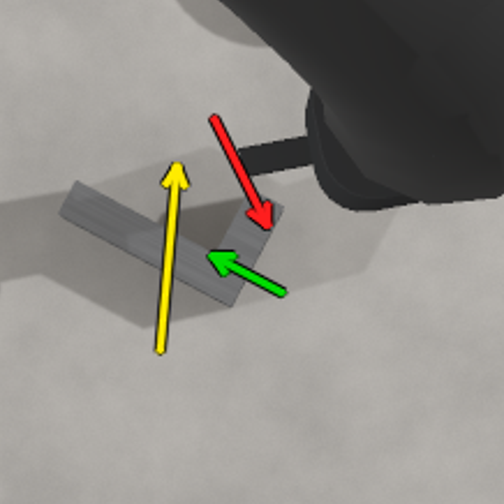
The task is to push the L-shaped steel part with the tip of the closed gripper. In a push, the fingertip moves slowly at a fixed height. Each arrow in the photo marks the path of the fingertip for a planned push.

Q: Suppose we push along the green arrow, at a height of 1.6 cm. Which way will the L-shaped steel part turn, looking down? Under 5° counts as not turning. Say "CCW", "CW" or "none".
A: none
